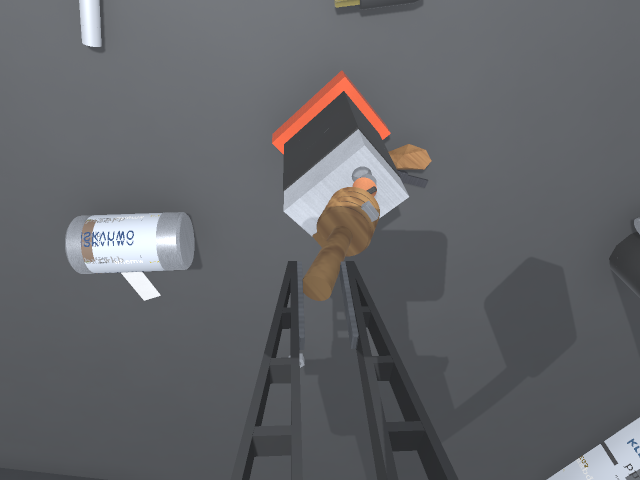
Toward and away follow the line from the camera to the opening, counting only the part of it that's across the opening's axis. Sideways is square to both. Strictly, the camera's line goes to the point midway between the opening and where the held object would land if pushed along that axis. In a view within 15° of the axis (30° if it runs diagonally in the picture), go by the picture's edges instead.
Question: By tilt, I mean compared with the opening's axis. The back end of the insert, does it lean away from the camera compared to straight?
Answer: No
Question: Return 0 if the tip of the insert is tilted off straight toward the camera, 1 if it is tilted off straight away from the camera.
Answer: 1
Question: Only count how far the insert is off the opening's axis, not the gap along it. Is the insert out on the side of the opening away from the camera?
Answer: Yes
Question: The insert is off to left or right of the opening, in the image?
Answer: Right
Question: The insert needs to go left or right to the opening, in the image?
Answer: Left
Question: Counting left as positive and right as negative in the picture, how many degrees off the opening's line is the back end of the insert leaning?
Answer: 20°
